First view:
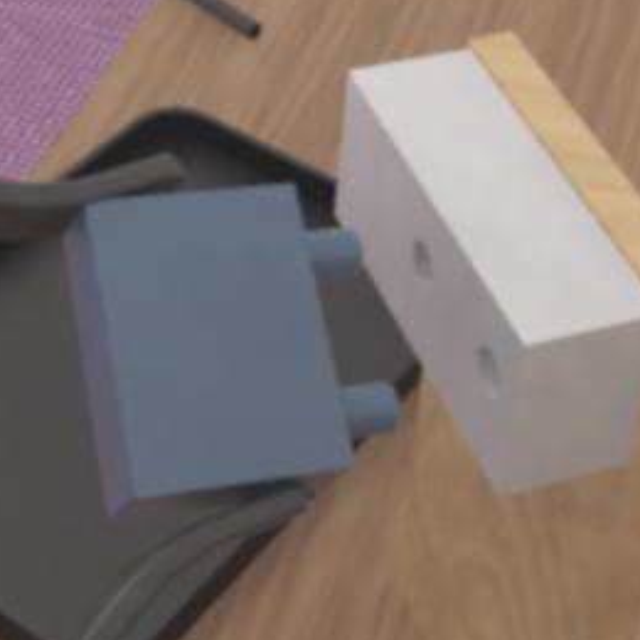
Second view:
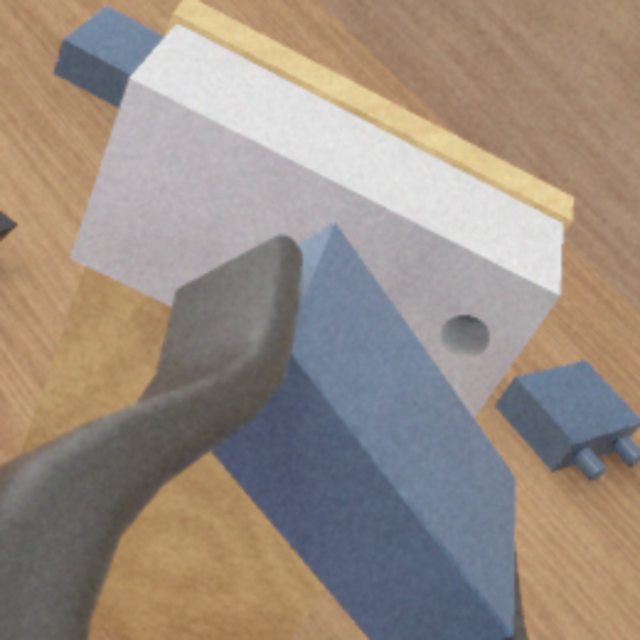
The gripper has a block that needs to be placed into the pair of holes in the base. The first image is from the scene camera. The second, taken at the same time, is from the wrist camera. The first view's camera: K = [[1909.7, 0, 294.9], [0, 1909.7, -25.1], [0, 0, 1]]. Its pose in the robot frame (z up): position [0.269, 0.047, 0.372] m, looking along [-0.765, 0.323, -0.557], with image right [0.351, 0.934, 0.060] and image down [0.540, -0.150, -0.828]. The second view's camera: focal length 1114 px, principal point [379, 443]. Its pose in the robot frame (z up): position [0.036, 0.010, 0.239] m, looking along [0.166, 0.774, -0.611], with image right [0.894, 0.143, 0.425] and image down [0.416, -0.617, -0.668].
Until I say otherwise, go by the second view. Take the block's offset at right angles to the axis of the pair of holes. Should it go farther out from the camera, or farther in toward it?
Farther out from the camera, 2.2 mm.
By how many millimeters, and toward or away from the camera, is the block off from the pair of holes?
2.2 mm toward the camera.
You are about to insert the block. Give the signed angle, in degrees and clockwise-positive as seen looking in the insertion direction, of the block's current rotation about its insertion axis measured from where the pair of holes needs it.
+30°
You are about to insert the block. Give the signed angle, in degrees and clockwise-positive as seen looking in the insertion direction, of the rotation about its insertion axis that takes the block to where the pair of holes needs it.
-30°
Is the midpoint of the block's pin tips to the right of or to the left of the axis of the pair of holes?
Right
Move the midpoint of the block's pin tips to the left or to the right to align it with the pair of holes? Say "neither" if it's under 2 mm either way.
neither
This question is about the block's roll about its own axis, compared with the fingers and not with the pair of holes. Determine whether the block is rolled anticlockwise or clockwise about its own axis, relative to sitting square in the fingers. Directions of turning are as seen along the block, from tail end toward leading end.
Anticlockwise
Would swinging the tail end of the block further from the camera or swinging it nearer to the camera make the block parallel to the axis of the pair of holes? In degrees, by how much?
Further, 7°
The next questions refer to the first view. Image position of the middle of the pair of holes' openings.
[454, 315]
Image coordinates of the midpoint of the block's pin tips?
[372, 327]
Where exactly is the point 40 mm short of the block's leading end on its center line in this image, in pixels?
[144, 355]
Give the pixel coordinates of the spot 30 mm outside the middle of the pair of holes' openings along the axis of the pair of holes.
[291, 352]
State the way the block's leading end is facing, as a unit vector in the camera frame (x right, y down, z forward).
[0.93, -0.04, 0.37]
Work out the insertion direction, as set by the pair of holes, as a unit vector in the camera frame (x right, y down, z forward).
[0.93, -0.15, 0.32]
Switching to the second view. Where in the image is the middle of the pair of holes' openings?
[393, 301]
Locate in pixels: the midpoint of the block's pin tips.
[391, 345]
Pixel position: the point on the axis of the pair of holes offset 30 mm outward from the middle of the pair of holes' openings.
[366, 408]
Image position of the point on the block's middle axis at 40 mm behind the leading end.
[359, 490]
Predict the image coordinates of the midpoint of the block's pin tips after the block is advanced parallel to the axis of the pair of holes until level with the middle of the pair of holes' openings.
[404, 293]
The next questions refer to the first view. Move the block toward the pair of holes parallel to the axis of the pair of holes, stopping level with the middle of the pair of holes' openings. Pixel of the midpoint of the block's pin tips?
[458, 308]
